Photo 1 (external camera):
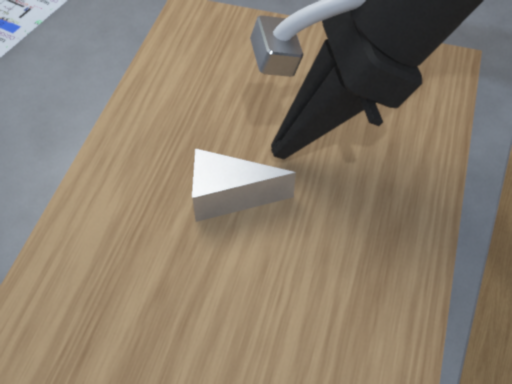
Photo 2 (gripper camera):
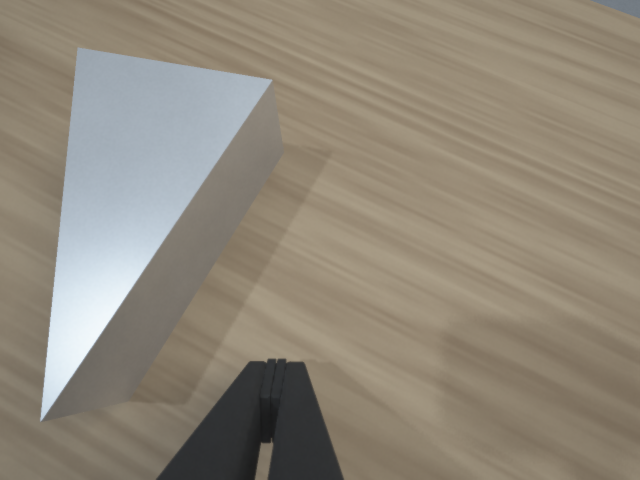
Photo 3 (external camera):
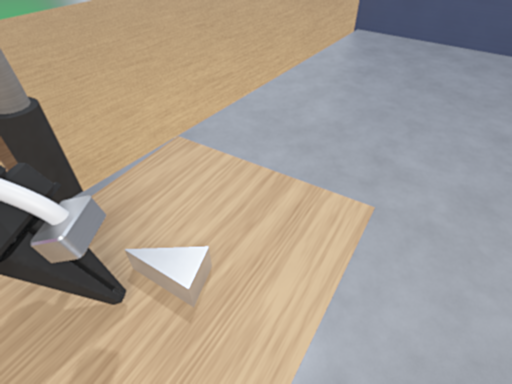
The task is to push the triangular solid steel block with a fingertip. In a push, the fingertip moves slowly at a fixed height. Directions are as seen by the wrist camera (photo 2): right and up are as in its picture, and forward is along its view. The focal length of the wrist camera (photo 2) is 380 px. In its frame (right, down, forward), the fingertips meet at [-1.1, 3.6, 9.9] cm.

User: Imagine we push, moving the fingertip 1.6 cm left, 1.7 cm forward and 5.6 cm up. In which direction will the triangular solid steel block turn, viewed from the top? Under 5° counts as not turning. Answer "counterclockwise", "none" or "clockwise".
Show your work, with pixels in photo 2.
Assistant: The push goes from [277, 379] to [230, 175].
In photo 2, it goes mostly up.
The center of mass is at [166, 192]. Projected to the push's height, it's at [173, 200].
The push's line passes right of the center of mass.
Pushing up, right of the center of mass, turns it counterclockwise.
Answer: counterclockwise

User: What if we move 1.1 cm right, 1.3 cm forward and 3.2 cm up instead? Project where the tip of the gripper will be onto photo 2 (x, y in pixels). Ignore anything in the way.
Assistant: [319, 254]

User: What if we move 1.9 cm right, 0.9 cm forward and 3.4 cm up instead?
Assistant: [347, 249]

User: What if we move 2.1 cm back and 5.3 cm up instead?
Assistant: [266, 159]
